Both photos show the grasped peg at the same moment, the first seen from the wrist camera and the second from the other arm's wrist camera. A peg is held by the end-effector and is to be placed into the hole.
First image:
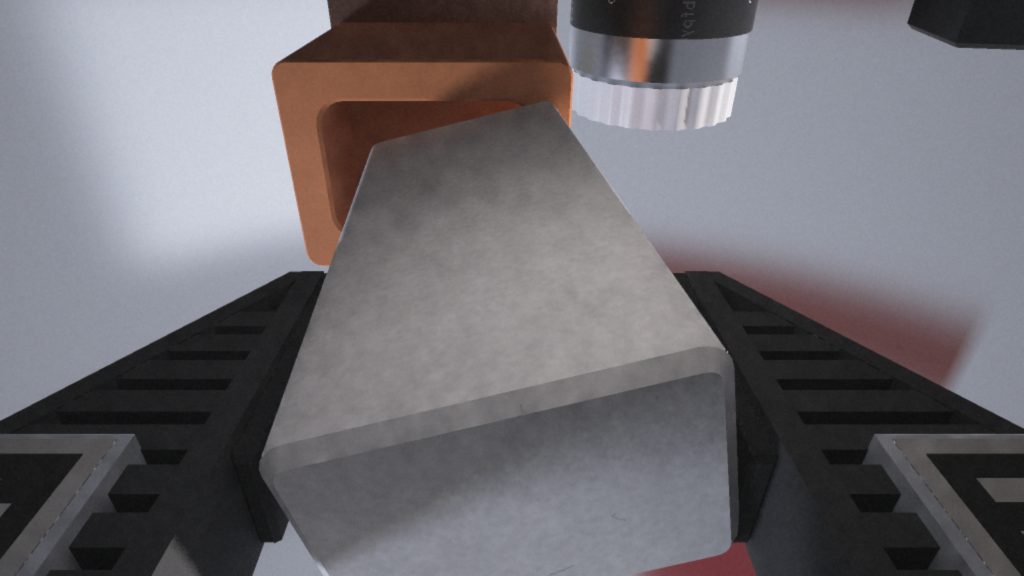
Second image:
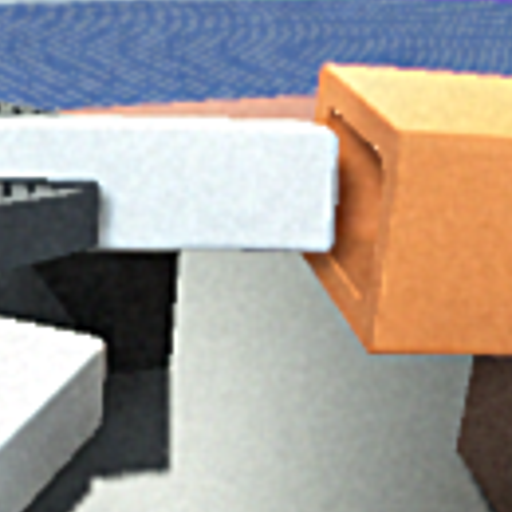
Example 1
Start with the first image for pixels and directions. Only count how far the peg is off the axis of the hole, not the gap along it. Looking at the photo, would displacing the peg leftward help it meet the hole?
Yes

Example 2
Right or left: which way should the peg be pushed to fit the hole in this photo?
It should be pushed to the left.

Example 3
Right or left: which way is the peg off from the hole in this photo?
It's off to the right.

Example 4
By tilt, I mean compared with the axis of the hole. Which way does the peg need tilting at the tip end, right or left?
Right

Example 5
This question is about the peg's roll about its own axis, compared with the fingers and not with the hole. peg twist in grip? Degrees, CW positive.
-12.7°

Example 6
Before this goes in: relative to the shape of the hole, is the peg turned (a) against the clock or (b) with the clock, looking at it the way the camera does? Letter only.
a

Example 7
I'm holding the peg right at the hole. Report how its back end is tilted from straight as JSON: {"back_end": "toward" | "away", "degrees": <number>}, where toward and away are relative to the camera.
{"back_end": "toward", "degrees": 3.2}
